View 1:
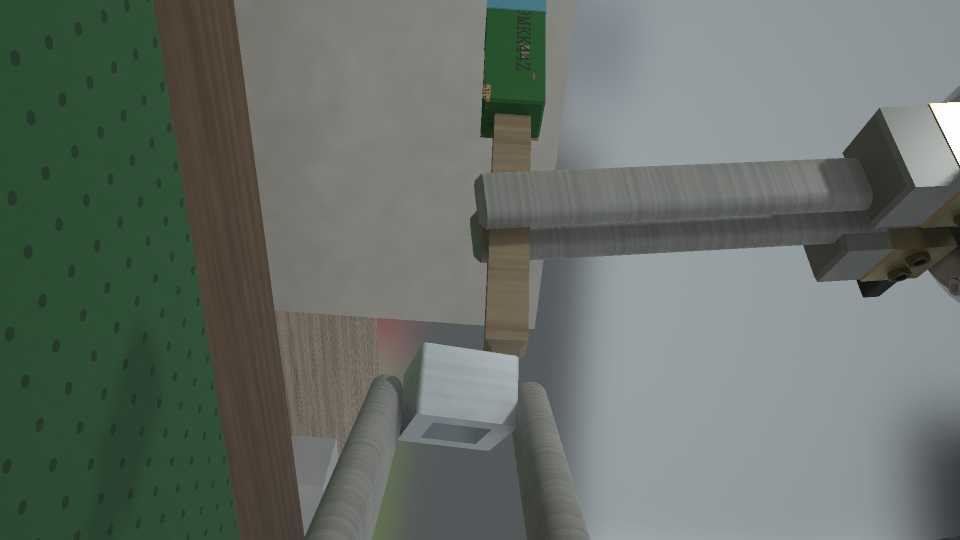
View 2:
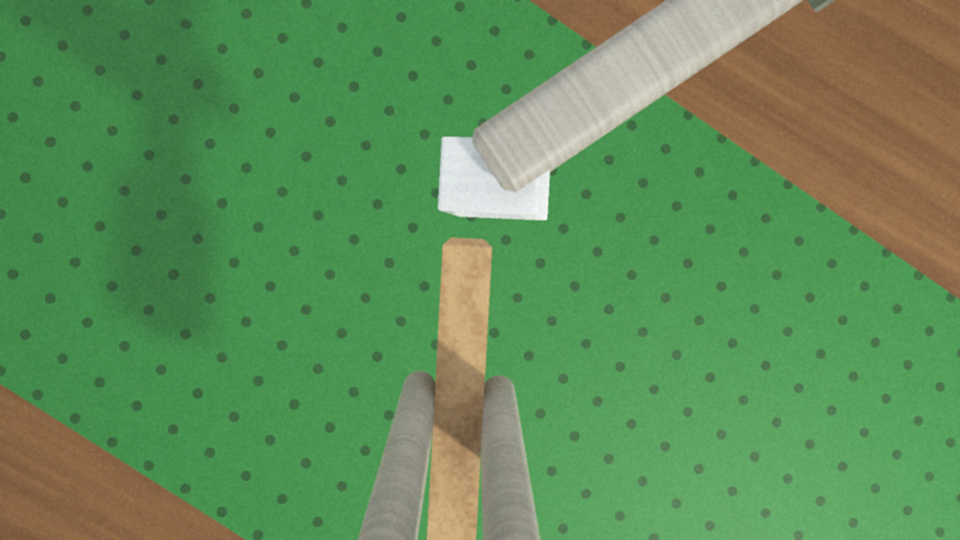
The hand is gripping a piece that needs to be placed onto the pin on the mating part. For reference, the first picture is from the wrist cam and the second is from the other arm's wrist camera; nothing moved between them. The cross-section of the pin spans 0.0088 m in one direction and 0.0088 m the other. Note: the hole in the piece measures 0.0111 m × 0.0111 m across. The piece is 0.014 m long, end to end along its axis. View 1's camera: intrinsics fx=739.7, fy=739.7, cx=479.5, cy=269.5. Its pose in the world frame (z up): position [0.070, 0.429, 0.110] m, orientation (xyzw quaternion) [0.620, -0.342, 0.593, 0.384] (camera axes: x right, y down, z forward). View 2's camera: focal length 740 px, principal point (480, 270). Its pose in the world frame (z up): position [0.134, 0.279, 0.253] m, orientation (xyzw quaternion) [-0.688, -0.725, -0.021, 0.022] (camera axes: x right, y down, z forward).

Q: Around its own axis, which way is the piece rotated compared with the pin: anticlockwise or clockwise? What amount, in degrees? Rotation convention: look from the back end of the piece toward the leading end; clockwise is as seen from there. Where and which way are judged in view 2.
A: 14 degrees clockwise
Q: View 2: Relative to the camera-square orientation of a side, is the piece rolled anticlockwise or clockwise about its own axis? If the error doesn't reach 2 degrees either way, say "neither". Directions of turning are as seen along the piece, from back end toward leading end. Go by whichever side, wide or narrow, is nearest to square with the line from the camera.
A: clockwise
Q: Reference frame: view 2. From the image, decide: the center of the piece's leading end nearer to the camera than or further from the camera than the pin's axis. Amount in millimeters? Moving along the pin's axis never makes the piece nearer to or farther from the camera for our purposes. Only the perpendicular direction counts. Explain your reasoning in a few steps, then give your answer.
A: View 2: leading end at (494, 215), pin at (467, 238)
View 1: leading end at (459, 365), pin at (505, 354)
Let g be the gap along the axis, d the offset away from view 2's camera, and s the offset to the right in view 2
s ≈ 5.1 mm
In view 2 it looks 4.9 mm out along the axis: 1.0 g - 0.02 d = 4.9
In view 1 it looks -9.0 mm across the axis (right is positive): -0.99 d + 0.11 s = -9.0
Solving: g = 5.1 mm, d = 9.7 mm
Answer: 9.7 mm further
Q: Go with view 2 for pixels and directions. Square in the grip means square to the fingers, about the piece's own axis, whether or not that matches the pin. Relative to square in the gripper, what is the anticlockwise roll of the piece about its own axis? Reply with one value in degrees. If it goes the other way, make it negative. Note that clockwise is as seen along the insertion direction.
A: -14
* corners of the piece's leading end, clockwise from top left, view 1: (422, 341), (520, 355), (491, 386), (403, 374)
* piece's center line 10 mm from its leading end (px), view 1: (456, 414)
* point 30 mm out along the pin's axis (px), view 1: (500, 502)
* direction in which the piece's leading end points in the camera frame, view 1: [0.04, -0.88, 0.47]
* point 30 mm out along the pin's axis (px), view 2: (476, 76)
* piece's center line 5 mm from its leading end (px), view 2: (496, 190)
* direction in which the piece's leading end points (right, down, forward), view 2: [-0.05, 1.00, 0.02]
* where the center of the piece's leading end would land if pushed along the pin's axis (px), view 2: (493, 241)
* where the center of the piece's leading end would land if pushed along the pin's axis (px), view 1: (460, 341)
